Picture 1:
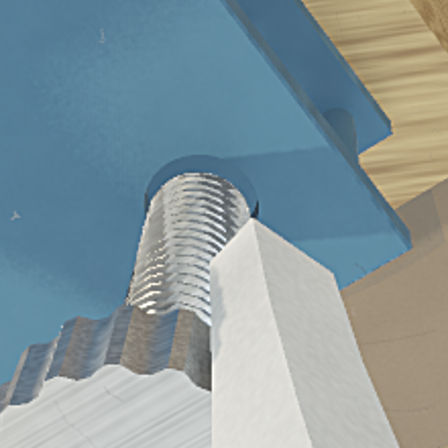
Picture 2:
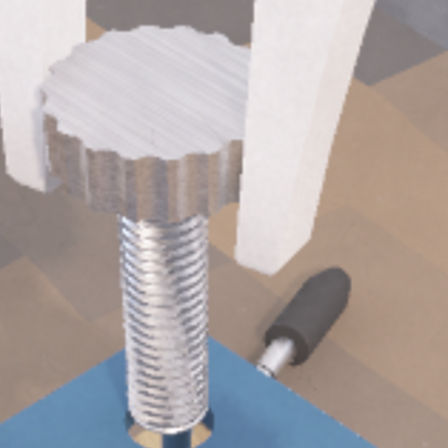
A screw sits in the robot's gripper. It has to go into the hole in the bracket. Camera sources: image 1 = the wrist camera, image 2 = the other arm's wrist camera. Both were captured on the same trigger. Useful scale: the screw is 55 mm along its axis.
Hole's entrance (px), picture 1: (201, 206)
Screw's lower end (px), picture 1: (200, 216)
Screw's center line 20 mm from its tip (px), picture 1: (183, 303)
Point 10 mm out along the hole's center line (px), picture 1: (196, 249)
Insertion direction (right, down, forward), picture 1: [0.09, -0.34, 0.94]
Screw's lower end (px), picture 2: (168, 407)
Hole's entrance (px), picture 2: (169, 420)
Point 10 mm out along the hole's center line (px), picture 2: (170, 370)
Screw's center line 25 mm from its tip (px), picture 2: (164, 276)
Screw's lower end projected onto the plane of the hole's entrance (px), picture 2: (168, 420)
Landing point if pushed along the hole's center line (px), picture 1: (201, 205)

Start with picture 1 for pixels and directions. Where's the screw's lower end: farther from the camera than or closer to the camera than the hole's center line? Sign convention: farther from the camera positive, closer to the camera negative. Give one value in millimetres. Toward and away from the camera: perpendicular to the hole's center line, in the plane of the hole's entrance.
-0.2

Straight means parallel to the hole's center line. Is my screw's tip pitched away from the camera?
Yes.

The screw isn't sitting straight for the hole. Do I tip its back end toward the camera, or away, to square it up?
Away

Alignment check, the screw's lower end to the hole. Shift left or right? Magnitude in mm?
0.0 mm

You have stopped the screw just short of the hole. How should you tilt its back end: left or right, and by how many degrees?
Right, 2°

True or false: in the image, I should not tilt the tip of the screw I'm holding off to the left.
False

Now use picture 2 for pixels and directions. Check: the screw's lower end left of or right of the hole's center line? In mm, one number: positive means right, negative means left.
-0.2
